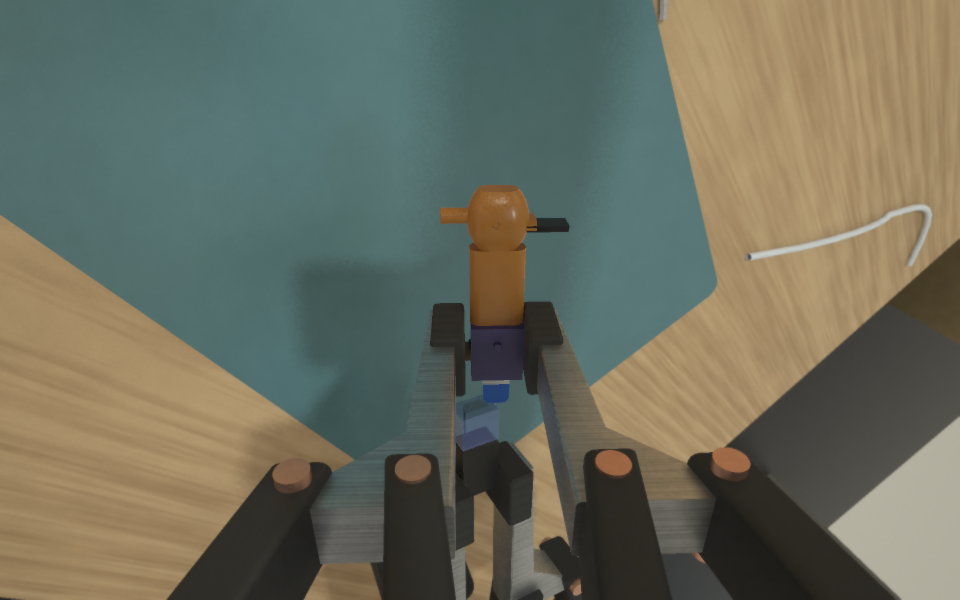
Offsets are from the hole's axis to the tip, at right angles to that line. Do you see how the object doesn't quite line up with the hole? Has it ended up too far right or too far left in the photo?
It's ended up too far right.
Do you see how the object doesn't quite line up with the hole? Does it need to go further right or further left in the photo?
It needs to go further left.
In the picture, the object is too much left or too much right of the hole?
Too much right
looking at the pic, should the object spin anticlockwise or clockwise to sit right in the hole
anticlockwise
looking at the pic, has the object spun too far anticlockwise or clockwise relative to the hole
clockwise
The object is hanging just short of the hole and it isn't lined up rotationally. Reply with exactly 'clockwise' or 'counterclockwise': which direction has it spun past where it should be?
clockwise
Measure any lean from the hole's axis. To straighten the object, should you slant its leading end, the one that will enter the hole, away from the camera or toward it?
away
